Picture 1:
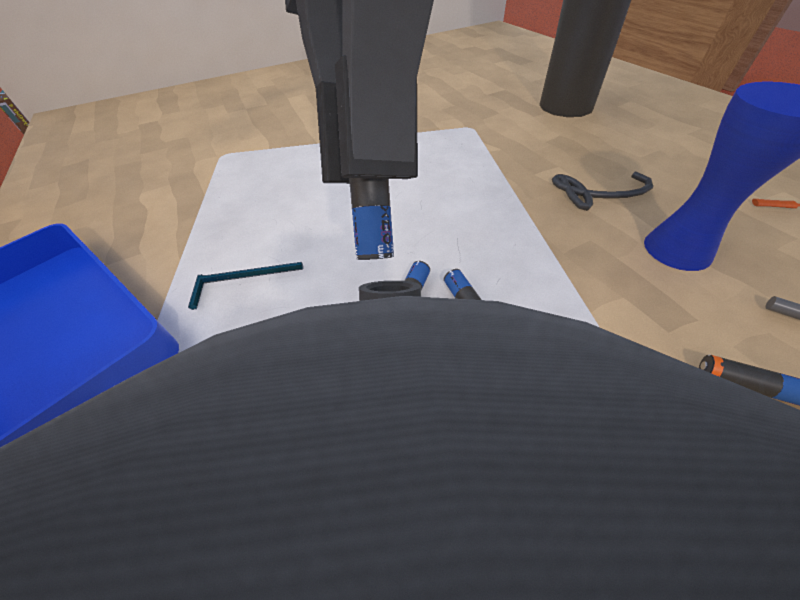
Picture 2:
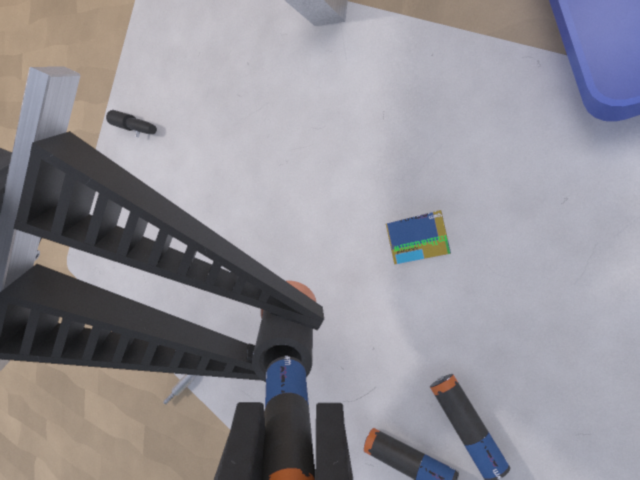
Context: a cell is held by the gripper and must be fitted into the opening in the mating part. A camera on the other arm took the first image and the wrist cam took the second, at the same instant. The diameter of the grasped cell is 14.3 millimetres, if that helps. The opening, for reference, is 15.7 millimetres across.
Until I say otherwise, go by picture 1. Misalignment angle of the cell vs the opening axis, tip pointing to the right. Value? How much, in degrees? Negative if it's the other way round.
+2

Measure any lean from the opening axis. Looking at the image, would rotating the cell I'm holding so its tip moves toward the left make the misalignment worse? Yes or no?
No

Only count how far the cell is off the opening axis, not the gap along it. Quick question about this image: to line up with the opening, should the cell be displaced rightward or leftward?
It should be displaced rightward.

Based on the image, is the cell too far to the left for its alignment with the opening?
Yes

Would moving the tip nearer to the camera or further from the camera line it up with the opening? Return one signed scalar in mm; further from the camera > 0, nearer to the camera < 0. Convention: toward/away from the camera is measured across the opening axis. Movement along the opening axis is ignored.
-0.3

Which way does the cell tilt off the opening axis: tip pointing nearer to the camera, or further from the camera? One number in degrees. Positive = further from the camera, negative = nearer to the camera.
-5
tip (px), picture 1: [375, 258]
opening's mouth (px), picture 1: [389, 286]
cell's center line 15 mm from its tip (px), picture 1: [372, 217]
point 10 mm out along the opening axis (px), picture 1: [389, 260]
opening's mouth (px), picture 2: [282, 363]
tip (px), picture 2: [286, 372]
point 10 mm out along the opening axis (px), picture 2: [279, 380]
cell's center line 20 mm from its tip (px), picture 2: [287, 413]
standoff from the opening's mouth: 10.7 mm
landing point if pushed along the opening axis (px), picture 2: [288, 353]
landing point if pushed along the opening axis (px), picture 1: [376, 286]
